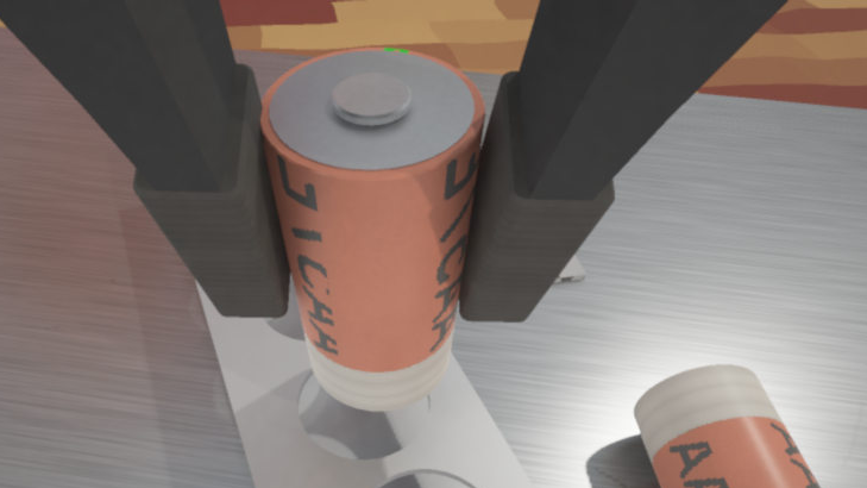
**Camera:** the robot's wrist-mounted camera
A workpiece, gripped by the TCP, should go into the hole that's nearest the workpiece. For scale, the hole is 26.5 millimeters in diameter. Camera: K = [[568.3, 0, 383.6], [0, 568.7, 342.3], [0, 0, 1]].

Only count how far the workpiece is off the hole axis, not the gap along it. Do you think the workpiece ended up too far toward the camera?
No
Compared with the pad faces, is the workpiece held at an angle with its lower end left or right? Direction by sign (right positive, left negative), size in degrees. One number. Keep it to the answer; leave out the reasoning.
+2
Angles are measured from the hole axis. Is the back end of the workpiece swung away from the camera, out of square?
No
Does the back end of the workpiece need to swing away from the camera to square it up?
Yes
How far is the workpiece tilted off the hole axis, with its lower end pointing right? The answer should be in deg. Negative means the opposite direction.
+2
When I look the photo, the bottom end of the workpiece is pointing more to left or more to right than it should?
right
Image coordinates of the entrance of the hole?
(363, 400)
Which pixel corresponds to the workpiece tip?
(379, 350)
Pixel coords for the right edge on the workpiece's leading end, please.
(449, 350)
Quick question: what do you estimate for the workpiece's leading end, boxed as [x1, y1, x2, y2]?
[310, 296, 449, 412]
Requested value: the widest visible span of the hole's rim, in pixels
132
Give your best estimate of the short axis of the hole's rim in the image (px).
111
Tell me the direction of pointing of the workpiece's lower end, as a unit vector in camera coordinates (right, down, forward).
[0.01, 0.58, 0.82]
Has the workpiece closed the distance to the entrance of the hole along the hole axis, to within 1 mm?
No
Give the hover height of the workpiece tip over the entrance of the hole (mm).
13
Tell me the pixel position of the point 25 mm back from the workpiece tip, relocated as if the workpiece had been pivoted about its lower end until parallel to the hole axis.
(383, 248)
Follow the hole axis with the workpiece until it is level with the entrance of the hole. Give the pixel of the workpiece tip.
(378, 389)
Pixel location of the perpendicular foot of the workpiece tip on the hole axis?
(363, 361)
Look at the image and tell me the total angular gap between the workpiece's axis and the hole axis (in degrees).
5
